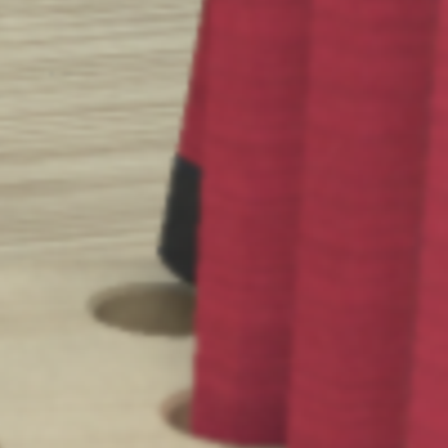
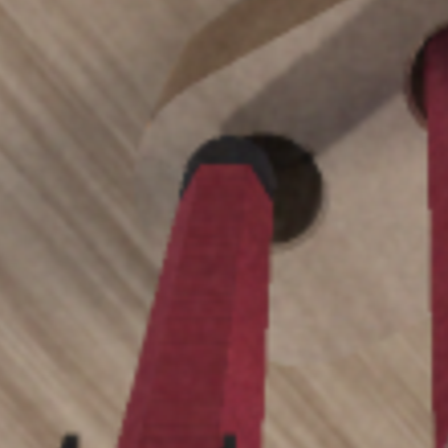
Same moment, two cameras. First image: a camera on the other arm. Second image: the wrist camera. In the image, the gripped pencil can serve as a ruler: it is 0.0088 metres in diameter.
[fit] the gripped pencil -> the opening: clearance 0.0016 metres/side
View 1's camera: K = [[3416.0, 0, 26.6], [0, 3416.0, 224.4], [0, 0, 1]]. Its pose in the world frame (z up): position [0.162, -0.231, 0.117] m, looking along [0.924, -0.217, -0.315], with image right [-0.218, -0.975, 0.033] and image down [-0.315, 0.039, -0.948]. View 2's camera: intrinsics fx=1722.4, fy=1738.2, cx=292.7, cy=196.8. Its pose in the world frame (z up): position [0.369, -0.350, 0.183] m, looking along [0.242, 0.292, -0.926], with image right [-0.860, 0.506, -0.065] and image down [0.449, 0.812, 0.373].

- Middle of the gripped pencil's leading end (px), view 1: (208, 271)
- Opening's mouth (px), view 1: (167, 308)
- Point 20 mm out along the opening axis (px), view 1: (178, 70)
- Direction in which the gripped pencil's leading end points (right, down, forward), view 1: [-0.14, 0.90, 0.41]
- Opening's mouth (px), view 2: (264, 192)
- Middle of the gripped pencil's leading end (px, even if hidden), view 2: (229, 177)
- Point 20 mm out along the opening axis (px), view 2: (245, 277)
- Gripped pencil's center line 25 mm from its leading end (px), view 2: (218, 249)
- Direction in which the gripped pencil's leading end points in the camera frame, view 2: [0.00, -0.25, 0.97]
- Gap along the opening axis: 3 mm
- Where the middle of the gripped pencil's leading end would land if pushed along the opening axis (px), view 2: (231, 168)
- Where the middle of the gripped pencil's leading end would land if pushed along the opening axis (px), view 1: (207, 300)
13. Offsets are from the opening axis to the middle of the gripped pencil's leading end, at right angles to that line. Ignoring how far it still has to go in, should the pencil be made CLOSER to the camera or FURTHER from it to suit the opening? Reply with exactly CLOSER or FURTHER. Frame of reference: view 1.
CLOSER
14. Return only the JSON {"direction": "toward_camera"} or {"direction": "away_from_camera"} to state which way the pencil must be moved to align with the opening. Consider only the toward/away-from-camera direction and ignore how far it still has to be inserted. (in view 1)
{"direction": "toward_camera"}
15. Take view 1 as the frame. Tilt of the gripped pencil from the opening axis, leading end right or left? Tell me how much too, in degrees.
6° left
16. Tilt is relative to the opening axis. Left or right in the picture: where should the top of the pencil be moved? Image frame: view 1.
Left
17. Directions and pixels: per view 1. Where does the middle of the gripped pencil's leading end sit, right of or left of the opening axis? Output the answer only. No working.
Right
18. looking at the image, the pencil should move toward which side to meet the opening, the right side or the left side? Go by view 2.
the right side
